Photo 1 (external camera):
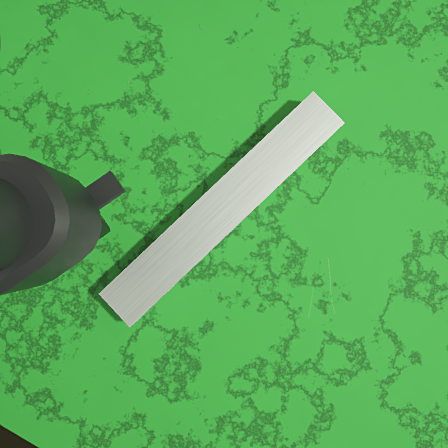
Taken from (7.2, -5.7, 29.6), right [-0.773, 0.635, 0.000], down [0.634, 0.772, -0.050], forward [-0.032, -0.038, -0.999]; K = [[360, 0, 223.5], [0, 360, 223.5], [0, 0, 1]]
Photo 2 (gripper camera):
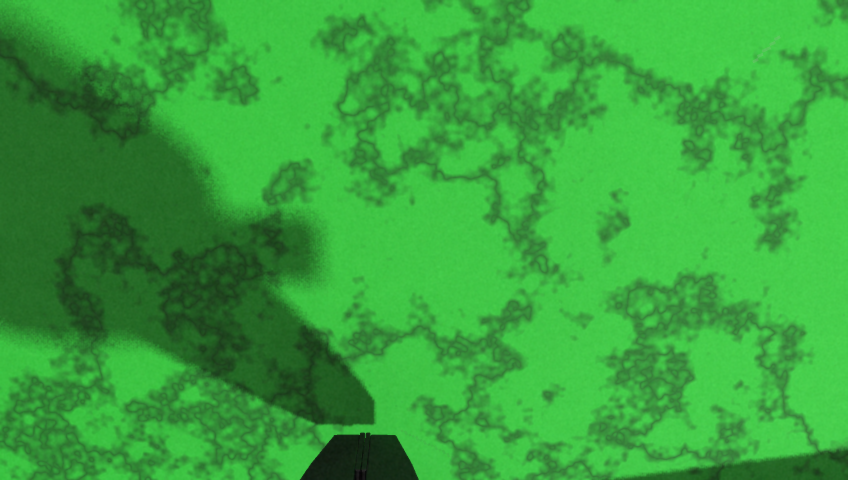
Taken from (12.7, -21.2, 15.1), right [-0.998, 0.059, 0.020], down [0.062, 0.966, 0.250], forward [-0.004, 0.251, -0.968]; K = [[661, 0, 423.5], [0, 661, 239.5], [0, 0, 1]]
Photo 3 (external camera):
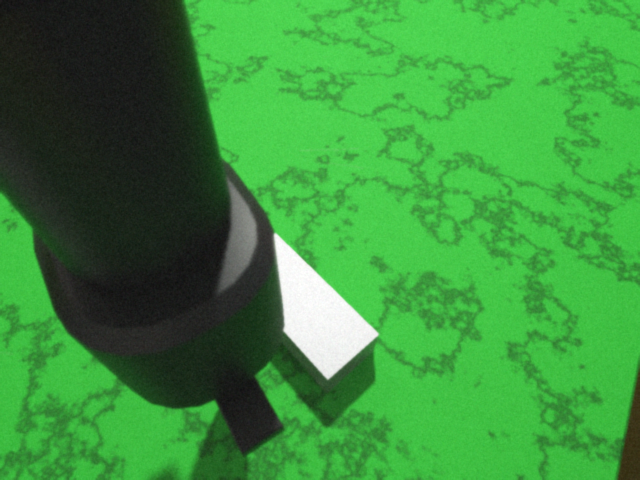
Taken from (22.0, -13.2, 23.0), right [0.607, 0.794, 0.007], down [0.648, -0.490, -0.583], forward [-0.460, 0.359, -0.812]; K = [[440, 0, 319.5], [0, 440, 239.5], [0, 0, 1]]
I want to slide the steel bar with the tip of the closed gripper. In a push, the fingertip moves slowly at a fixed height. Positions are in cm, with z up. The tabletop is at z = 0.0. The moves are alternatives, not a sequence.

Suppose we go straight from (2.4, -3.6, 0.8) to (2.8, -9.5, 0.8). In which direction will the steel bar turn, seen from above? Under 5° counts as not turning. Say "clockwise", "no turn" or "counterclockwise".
counterclockwise

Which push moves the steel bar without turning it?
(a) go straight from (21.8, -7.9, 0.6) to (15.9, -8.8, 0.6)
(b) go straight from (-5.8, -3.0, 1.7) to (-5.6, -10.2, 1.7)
(a)

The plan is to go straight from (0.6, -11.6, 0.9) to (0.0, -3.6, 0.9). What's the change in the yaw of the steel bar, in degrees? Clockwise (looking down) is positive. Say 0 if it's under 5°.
30

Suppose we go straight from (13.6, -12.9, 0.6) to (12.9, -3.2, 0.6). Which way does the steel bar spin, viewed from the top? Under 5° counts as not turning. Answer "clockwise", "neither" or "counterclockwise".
counterclockwise

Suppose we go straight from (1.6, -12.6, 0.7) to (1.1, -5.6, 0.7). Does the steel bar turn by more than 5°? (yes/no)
yes

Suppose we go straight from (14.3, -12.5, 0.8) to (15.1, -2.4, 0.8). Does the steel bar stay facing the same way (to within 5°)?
No.

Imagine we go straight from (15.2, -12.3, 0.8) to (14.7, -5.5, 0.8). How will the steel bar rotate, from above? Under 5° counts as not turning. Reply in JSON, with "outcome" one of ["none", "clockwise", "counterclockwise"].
{"outcome": "counterclockwise"}
